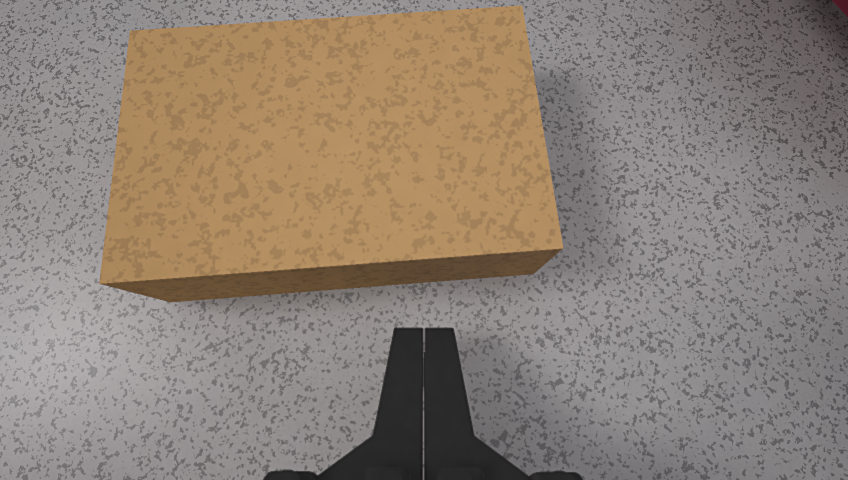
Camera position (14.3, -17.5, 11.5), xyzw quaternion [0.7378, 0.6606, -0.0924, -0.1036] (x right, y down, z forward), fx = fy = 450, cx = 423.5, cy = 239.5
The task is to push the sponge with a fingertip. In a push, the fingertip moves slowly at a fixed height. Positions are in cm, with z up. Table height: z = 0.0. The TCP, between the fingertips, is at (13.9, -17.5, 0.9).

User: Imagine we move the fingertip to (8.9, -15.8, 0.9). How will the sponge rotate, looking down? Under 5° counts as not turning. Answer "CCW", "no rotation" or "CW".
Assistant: CCW

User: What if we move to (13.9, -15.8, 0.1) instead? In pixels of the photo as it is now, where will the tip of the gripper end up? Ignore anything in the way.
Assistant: (490, 344)

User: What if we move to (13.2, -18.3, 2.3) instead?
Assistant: (381, 317)

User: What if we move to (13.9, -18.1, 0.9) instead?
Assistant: (395, 353)

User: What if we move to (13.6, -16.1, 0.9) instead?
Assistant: (482, 332)
